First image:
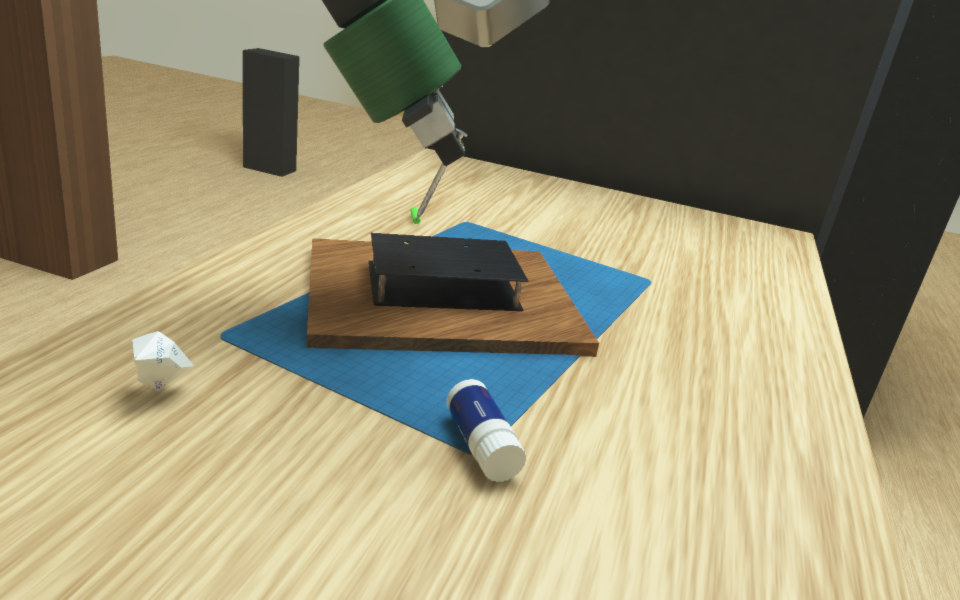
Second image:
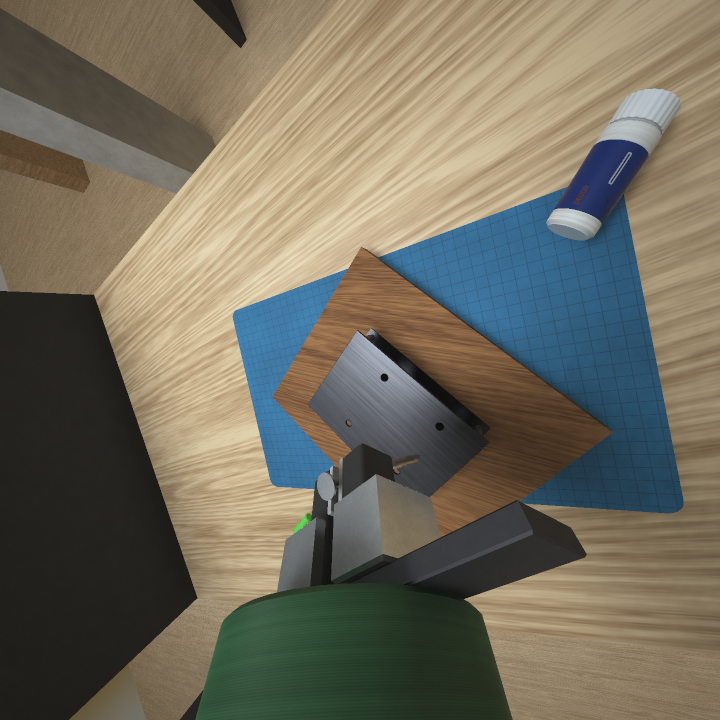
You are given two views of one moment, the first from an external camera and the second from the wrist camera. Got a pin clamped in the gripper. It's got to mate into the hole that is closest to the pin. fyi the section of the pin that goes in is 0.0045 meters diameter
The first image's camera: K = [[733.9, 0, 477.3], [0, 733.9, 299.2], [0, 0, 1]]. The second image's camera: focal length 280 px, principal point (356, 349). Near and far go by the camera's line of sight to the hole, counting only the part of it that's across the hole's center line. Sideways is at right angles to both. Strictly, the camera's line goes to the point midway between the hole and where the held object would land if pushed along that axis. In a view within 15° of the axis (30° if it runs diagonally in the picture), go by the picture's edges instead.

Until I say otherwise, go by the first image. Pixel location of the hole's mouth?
(412, 266)
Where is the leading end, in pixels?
(416, 220)
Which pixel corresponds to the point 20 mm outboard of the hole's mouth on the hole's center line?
(414, 242)
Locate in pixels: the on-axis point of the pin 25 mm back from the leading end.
(431, 191)
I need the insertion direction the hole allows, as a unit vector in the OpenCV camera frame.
[-0.13, 0.89, 0.43]
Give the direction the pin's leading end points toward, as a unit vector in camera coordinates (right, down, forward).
[-0.46, 0.82, 0.34]
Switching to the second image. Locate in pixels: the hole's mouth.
(439, 426)
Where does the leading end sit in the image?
(420, 455)
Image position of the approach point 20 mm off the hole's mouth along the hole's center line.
(433, 438)
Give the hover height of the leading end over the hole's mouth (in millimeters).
35.4 mm
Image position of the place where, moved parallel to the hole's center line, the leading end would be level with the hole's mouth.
(433, 432)
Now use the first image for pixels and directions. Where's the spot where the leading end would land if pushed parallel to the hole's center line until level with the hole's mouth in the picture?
(411, 263)
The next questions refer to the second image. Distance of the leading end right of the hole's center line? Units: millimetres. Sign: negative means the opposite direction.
-1.7
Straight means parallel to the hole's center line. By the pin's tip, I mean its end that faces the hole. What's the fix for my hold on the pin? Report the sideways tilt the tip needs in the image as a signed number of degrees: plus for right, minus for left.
-19.4°
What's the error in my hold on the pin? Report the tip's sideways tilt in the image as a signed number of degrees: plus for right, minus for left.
19.4°
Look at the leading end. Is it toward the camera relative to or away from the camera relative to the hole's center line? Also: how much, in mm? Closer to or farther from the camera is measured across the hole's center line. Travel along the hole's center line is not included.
away, 6.0 mm
